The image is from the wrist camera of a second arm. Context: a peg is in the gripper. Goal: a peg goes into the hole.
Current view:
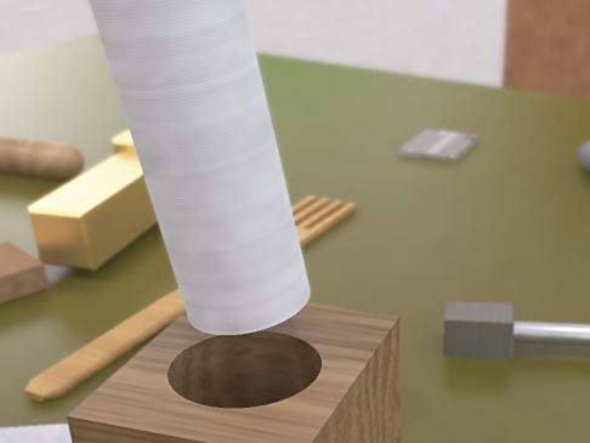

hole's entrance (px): (245, 367)
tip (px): (249, 302)
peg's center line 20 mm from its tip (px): (218, 188)
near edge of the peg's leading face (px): (252, 332)
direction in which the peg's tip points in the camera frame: [0.13, 0.83, 0.54]
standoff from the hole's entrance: 6 mm
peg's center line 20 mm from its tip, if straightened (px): (238, 184)
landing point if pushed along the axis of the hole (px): (252, 336)
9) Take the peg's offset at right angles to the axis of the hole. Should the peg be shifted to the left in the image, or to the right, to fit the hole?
It should be shifted to the left.
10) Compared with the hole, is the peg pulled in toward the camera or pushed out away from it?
Pushed out
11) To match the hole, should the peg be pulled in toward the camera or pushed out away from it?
Pulled in
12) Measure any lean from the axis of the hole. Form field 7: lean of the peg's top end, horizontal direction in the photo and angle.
Left, 9°
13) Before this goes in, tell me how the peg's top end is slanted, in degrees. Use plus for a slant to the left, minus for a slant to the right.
+9°
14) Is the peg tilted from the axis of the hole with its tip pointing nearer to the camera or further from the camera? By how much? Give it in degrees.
further, 1°
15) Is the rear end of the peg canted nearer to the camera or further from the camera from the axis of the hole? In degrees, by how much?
nearer, 1°
